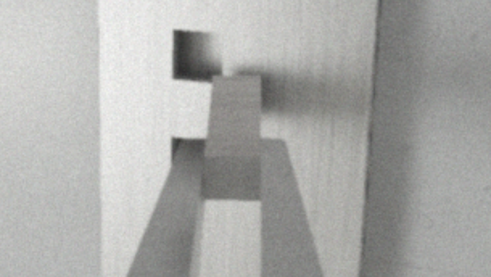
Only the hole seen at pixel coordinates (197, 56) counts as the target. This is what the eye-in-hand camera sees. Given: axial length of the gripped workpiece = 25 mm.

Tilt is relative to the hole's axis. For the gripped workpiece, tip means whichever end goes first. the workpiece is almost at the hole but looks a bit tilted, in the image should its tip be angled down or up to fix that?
its tip should be angled down.
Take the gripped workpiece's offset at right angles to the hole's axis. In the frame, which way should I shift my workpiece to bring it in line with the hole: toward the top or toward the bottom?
top
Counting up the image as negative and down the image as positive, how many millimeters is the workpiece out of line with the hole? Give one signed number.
+6.7 mm
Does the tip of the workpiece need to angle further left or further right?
Further right
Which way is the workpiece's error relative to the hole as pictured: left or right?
Right
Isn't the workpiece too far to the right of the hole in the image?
Yes
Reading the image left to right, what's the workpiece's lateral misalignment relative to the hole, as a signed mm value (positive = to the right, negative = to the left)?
+8.3 mm
